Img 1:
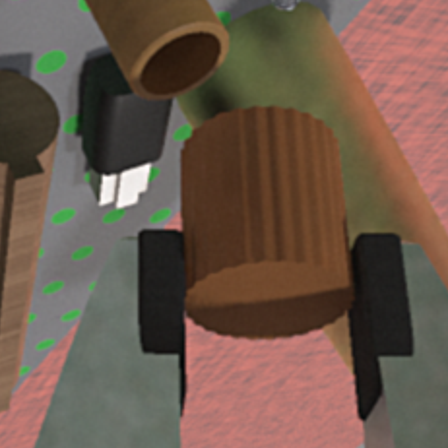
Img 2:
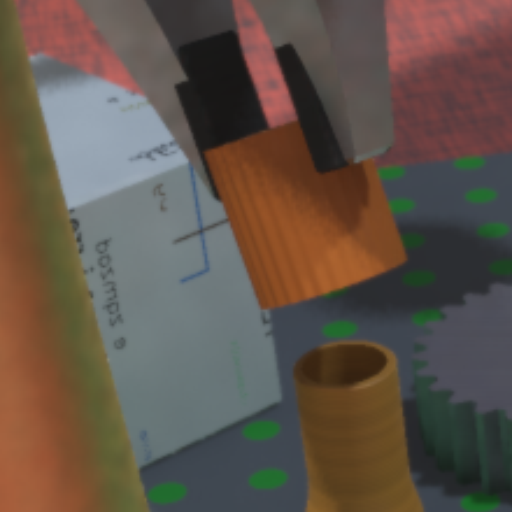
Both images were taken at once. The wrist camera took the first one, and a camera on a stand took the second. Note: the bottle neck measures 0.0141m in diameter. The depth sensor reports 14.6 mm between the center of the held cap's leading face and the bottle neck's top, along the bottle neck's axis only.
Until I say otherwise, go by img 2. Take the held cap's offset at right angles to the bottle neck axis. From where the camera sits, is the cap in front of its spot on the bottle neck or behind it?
in front
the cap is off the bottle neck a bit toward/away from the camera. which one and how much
toward, 5.3 mm
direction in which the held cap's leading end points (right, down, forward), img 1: [-0.02, -0.89, 0.45]
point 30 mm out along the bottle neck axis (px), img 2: [317, 158]
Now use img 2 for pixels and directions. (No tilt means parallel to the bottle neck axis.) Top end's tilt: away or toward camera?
away
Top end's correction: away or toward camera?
toward
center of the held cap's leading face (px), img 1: [259, 155]
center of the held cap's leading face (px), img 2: [334, 283]
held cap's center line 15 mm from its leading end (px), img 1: [265, 258]
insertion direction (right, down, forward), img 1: [-0.43, -0.83, 0.35]
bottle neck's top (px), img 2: [344, 364]
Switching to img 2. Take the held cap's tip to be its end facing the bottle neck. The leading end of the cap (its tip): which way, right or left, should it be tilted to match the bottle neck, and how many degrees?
Left, 12°
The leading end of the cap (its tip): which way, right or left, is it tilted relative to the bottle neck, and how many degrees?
Right, 12°
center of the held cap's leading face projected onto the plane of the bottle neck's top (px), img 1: [208, 69]
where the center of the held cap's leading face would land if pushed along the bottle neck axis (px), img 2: [347, 382]
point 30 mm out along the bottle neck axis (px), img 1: [289, 254]
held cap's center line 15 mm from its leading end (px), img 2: [294, 172]
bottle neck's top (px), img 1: [181, 64]
